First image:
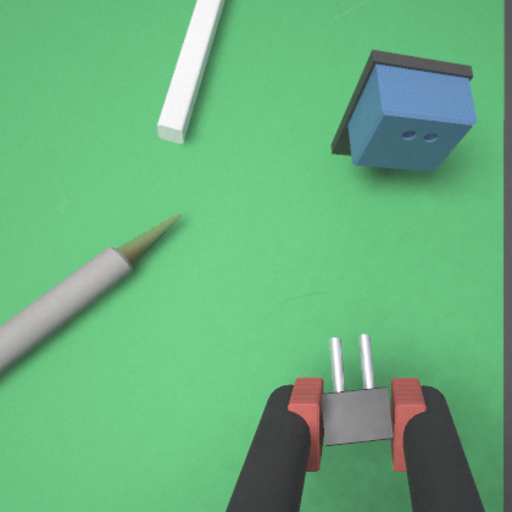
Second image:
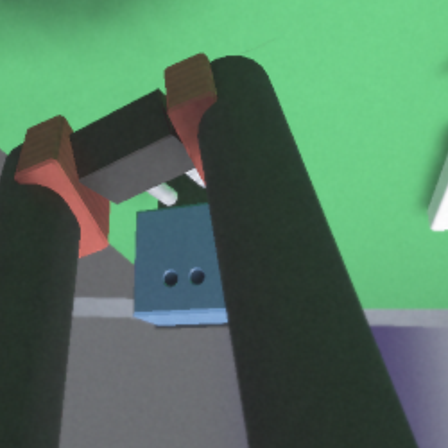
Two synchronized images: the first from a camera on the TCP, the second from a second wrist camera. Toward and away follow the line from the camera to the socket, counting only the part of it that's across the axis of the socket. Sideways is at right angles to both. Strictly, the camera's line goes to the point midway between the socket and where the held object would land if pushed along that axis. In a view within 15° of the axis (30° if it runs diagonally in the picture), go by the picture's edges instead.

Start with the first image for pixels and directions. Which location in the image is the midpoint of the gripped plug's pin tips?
[349, 337]
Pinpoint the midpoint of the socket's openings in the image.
[419, 136]
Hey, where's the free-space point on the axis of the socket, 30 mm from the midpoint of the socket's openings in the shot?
[432, 220]
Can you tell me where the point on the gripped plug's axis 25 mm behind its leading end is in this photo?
[358, 432]
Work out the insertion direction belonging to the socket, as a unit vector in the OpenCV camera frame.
[-0.11, -0.95, 0.28]
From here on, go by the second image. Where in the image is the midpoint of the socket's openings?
[183, 277]
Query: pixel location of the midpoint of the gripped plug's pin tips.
[188, 188]
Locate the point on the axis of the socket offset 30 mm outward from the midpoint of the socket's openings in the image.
[133, 252]
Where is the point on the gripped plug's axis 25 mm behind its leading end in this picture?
[124, 140]
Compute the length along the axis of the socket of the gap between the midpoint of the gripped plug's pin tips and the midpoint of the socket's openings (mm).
65.6 mm
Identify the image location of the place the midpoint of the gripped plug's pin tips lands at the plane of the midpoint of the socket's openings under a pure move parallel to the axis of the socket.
[290, 265]
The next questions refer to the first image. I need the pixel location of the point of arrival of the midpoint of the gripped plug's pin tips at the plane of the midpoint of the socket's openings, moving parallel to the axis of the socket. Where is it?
[329, 129]
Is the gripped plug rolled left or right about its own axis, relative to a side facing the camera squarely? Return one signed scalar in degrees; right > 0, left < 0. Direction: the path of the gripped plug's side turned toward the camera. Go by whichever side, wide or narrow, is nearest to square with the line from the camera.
0
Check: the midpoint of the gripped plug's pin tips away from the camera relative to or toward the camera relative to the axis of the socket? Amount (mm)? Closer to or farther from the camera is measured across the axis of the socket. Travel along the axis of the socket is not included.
toward, 11.1 mm
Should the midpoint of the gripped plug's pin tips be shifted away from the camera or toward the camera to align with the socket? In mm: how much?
away, 11.1 mm
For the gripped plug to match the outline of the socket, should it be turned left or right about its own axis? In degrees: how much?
right, 18°
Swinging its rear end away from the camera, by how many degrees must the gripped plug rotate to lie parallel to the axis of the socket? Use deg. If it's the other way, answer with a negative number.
0
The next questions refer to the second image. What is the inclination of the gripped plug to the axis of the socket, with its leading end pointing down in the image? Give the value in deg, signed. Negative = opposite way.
0
